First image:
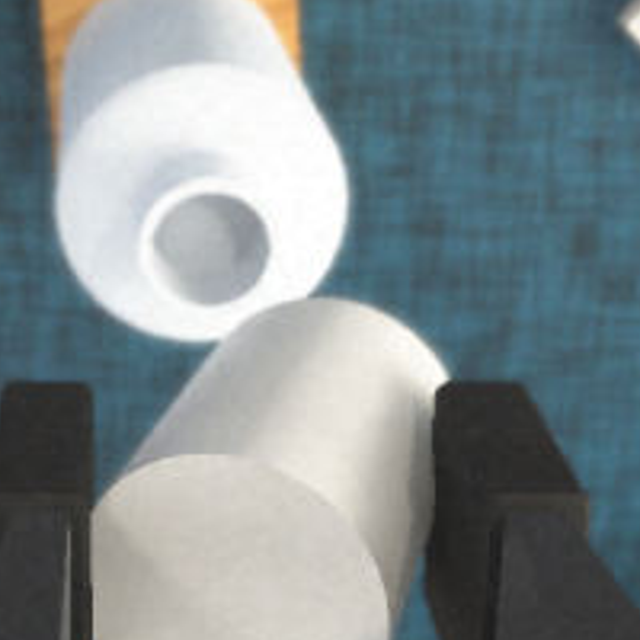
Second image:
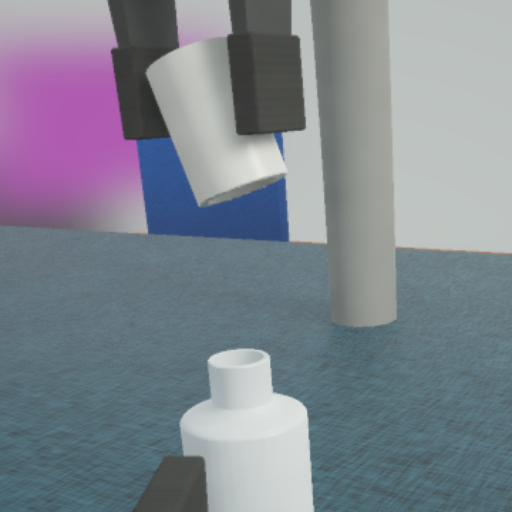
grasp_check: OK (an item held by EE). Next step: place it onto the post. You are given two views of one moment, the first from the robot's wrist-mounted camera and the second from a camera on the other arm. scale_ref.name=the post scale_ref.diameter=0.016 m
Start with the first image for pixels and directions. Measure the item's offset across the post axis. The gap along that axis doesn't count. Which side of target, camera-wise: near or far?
Far.

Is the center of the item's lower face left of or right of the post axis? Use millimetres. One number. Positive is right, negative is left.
6.5

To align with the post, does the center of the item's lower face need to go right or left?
Left

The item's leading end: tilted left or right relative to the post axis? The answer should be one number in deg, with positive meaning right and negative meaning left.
20

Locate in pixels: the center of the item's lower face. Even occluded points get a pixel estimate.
(327, 419)

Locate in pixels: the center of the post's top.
(210, 249)

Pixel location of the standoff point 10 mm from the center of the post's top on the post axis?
(217, 280)

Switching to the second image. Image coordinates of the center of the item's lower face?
(243, 190)

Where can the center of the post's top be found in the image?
(238, 357)

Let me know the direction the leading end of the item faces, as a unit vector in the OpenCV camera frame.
[0.35, 0.92, 0.19]

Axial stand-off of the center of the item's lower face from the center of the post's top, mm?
42.5 mm

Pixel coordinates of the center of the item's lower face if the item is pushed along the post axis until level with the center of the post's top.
(258, 362)

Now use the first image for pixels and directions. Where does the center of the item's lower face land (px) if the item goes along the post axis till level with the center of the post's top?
(275, 259)

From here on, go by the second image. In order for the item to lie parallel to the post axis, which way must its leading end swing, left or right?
Left

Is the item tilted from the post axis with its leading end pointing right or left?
Right
